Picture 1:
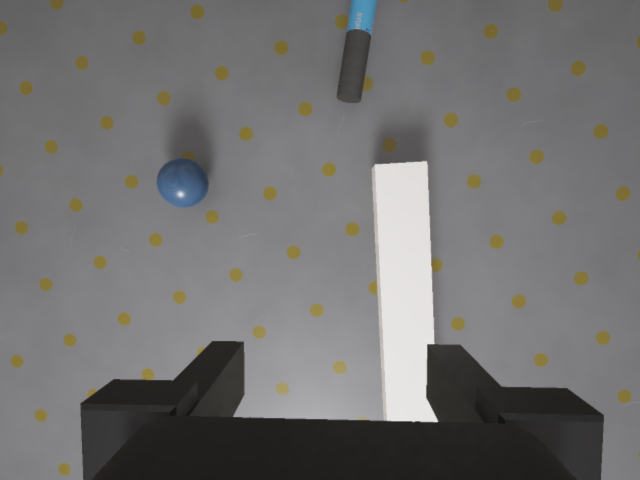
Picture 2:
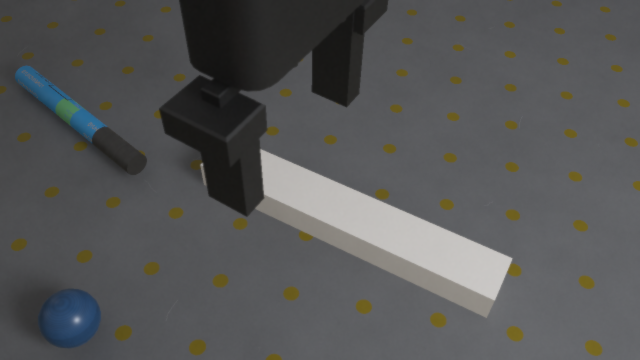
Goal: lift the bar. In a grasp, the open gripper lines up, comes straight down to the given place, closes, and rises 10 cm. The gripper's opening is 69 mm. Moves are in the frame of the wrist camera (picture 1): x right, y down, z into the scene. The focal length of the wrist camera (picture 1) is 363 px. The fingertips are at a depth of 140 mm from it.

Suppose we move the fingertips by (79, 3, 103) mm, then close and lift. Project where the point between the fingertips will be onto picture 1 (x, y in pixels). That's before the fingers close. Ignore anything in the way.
(447, 317)

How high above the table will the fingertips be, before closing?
7 mm

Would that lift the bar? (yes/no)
no
